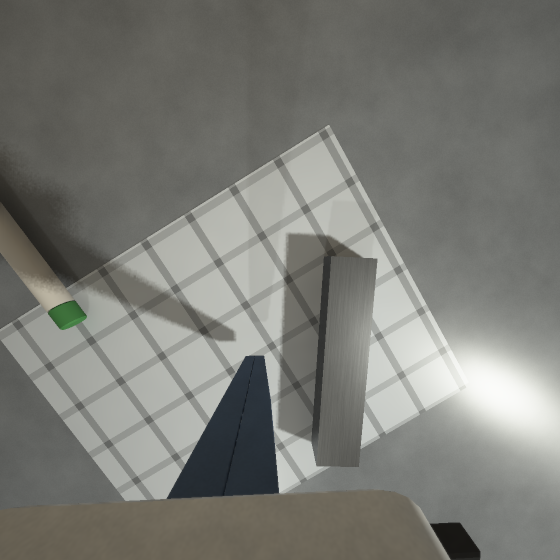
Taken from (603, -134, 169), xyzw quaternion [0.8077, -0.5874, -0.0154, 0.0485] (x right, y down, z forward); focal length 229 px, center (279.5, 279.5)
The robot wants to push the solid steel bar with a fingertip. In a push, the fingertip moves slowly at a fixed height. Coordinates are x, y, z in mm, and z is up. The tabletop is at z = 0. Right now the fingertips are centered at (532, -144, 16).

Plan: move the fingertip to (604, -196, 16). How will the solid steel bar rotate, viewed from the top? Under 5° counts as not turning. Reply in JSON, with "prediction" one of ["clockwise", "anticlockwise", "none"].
{"prediction": "clockwise"}

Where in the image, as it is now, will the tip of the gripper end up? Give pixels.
(358, 284)
